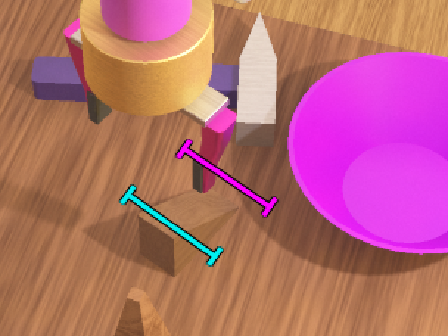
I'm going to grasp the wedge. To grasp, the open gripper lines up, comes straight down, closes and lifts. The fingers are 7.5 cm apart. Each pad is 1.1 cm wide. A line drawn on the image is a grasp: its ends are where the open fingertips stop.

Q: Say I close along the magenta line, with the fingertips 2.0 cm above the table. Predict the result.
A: The fingers miss it, and close on air.
